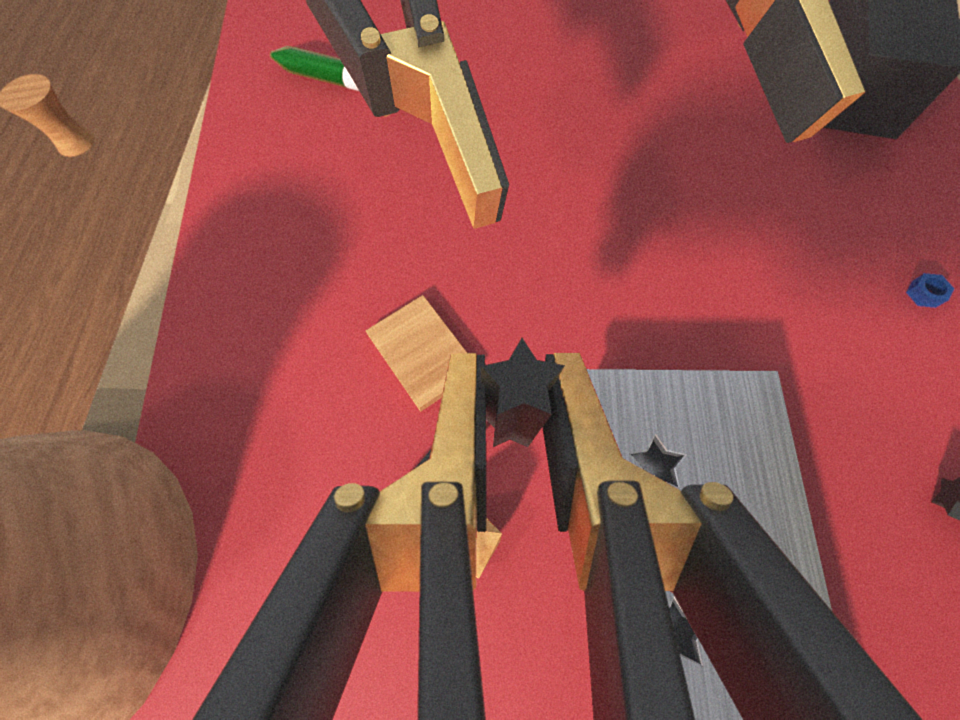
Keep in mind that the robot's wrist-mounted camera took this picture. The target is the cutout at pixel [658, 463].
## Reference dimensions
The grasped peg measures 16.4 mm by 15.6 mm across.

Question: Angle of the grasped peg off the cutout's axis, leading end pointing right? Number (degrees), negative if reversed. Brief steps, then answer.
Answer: Leading end at (509, 423)
30 mm back along its center line: (516, 400)
If it were straight, that would be at (512, 390)
The difference has a component of 3.8 px right
At about 4.29 px/mm, that's 3.8 / 4.29 = 0.9 mm
Its back end leans asin(0.9 / 30) = 2° that way, so its leading end points left
=> -2
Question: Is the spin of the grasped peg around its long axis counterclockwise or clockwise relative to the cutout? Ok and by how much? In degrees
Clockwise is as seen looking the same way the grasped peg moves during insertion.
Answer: Counterclockwise, 2 deg
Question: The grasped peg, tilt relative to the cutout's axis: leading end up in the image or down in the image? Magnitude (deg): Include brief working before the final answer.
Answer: Leading end at (509, 423)
30 mm back along its center line: (516, 400)
If it were straight, that would be at (512, 390)
The difference has a component of 9.9 px down in the image
At about 4.09 px/mm, that's 9.9 / 4.09 = 2.4 mm
Its back end leans asin(2.4 / 30) = 5° that way, so its leading end points up in the image
=> Up, 5 deg
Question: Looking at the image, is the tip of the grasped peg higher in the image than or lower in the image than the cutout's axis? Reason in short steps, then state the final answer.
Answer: Leading end at (509, 423), cutout at (658, 463)
Gap along the axis ≈ 36.0 mm
Pushed straight in, it lands at (507, 448)
Its miss has a component of 15.8 px up in the image
Scale that way ≈ 2.8 px/mm
Offset = 15.8 / 2.8 = 5.6 mm
=> Higher
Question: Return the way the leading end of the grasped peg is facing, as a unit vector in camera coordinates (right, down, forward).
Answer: [0.01, 0.30, 0.95]
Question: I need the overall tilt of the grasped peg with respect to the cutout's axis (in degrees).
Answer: 5 deg
